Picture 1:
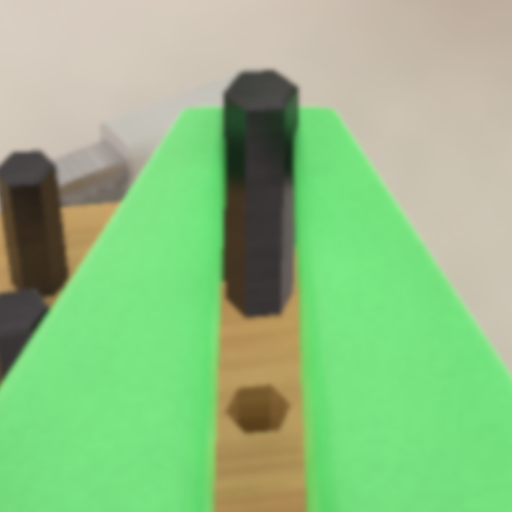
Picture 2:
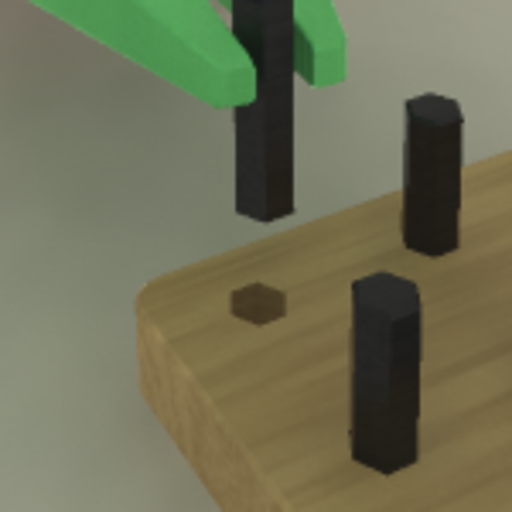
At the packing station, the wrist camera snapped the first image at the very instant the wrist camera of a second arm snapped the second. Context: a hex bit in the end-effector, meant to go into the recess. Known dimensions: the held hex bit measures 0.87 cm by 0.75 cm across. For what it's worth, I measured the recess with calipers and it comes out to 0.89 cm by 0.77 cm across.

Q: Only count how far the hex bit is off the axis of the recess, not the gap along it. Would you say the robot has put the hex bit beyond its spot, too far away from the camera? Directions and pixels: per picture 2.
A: No
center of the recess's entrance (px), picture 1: (258, 408)
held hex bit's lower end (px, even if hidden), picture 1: (259, 298)
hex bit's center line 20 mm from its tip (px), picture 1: (260, 173)
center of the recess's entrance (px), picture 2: (258, 303)
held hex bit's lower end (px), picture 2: (264, 205)
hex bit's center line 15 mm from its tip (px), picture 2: (263, 106)
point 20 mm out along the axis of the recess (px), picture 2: (256, 177)
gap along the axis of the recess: 17 mm
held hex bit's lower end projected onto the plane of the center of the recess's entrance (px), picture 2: (265, 316)
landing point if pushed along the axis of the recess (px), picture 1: (258, 393)
